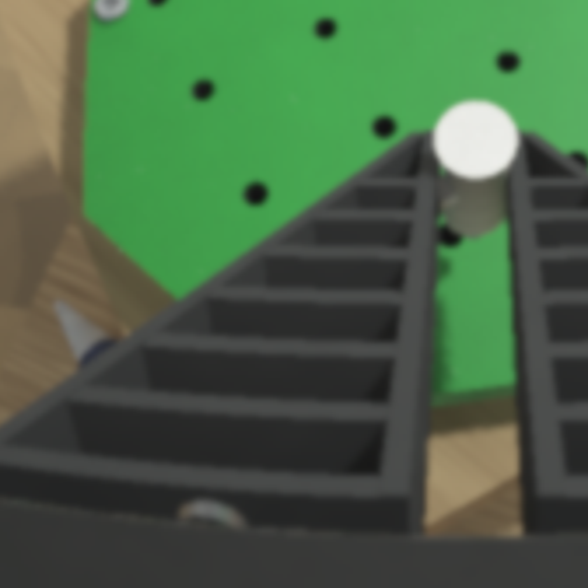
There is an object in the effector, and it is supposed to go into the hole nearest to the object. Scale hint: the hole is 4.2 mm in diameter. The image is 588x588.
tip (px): (473,228)
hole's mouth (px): (450,235)
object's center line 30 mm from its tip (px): (475,153)
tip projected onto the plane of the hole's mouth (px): (473,244)

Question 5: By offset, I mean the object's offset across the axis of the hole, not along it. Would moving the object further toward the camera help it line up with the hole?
No

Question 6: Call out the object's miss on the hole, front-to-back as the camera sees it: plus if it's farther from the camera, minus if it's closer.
-1.6 mm
